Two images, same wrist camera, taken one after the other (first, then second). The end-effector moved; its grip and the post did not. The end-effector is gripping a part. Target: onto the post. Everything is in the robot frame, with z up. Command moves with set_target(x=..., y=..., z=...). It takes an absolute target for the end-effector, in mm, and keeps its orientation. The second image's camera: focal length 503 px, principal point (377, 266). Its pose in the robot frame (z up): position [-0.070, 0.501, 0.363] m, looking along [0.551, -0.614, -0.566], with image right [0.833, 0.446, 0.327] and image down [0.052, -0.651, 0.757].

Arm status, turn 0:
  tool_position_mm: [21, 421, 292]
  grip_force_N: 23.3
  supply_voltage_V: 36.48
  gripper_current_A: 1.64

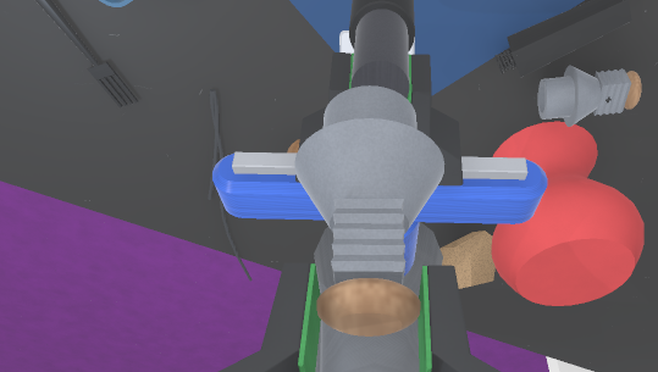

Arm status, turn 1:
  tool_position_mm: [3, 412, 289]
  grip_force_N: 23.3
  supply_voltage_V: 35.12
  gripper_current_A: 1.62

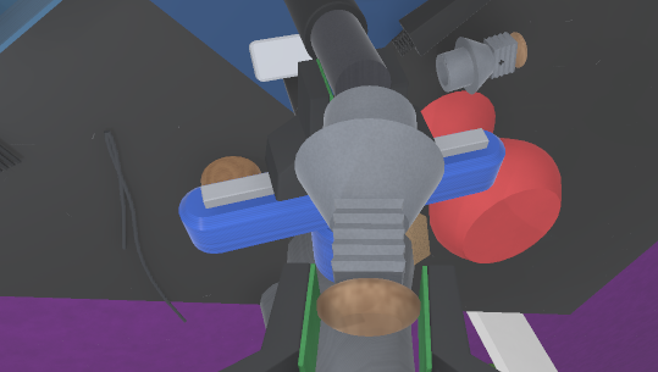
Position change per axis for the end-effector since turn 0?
[-18, -9, -3]

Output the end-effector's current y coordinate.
412 mm

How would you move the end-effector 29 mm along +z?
set_target(x=3, y=412, z=318)
